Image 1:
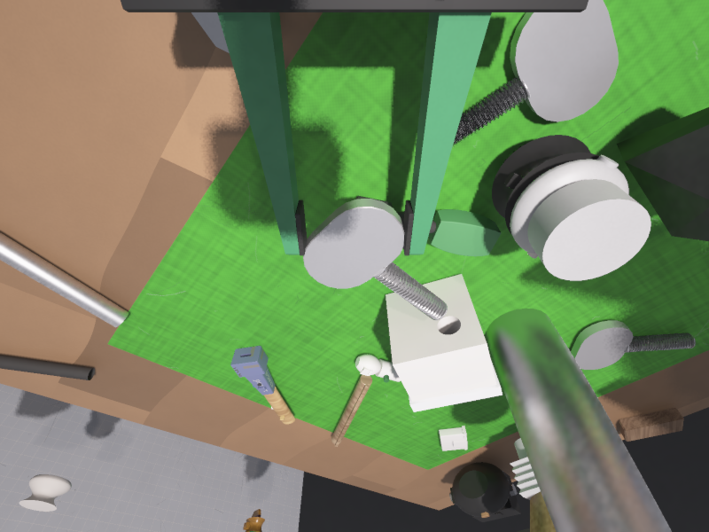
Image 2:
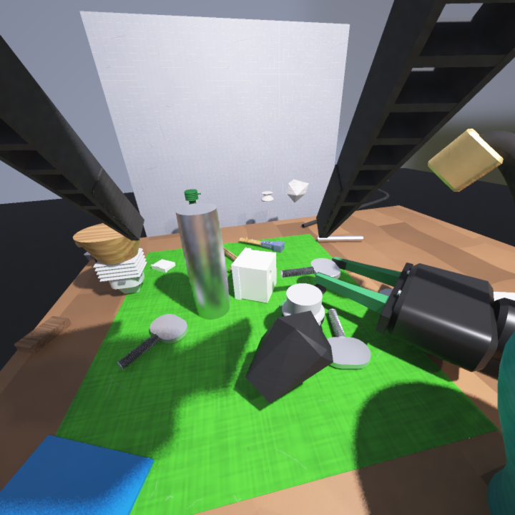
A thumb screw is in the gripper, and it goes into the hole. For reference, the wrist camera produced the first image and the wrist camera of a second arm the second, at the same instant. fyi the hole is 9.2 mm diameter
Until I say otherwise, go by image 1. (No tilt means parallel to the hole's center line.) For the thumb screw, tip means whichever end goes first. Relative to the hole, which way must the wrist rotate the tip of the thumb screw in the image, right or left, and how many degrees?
Left, 26 degrees
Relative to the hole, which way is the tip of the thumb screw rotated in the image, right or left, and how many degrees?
Right, 26 degrees
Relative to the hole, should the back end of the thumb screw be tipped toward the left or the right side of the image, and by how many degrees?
Toward the right side, 26 degrees
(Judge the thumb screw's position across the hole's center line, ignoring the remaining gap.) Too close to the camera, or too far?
Too close.
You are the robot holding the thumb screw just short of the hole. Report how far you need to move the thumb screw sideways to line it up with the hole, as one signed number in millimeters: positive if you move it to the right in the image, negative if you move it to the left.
+1.8 mm
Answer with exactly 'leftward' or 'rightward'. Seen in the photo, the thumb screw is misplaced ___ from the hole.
leftward
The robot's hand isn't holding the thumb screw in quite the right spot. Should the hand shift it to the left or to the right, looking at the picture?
It should shift it to the right.
